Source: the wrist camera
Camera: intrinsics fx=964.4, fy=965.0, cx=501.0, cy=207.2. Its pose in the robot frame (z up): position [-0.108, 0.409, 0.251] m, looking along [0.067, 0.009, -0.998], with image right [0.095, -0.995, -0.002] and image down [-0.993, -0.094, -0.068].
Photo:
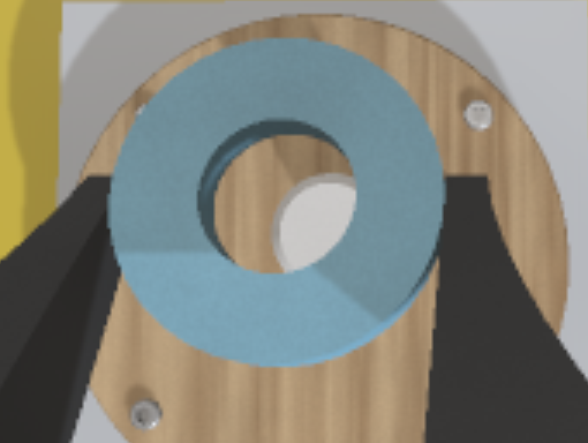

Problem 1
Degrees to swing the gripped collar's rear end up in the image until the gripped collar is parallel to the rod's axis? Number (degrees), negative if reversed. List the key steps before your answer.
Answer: Leading end at (288, 206)
10 mm back along its center line: (273, 191)
If it were straight, that would be at (272, 201)
The difference has a component of 10.5 px up in the image
At about 7.14 px/mm, that's 10.5 / 7.14 = 1.5 mm
Its rear end leans asin(1.5 / 10) = 9° that way, so its leading end points down in the image
Answer: -9
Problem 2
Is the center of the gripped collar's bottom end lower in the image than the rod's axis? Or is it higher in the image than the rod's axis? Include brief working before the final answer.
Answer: Leading end at (288, 206), rod at (329, 232)
Gap along the axis ≈ 22.3 mm
Pushed straight on, it lands at (317, 215)
Its miss has a component of 16.9 px up in the image
Scale that way ≈ 5.78 px/mm
Offset = 16.9 / 5.78 = 2.9 mm
Answer: higher
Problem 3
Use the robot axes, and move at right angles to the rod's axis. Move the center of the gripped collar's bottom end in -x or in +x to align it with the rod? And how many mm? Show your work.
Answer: Move right ≈ 2.1 mm, along [0.09, -1.00, 0.00]
Move down in the image ≈ 2.9 mm, along [-1.00, -0.09, 0.00]
x: 2.1 × 0.09 + 2.9 × -1.0 = -2.7 mm
Answer: -x, 2.7 mm
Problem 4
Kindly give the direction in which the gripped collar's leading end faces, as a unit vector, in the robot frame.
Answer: [-0.15, -0.02, -0.99]
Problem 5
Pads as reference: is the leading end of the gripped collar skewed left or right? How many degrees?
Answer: 0 degrees
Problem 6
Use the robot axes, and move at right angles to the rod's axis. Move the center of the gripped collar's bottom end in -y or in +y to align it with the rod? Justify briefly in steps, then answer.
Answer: Move right ≈ 2.1 mm, along [0.09, -1.00, 0.00]
Move down in the image ≈ 2.9 mm, along [-1.00, -0.09, 0.00]
y: 2.1 × -1.0 + 2.9 × -0.09 = -2.4 mm
Answer: -y
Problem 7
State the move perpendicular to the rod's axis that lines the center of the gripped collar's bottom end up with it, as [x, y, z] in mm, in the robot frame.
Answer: [-2.7, -2.4, 0.0]
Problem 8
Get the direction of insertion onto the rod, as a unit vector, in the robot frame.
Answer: [0.00, 0.00, -1.00]
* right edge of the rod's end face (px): (379, 232)
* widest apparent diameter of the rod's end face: 100 px
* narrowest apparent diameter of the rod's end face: 98 px
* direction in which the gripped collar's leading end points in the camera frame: [0.00, 0.21, 0.98]
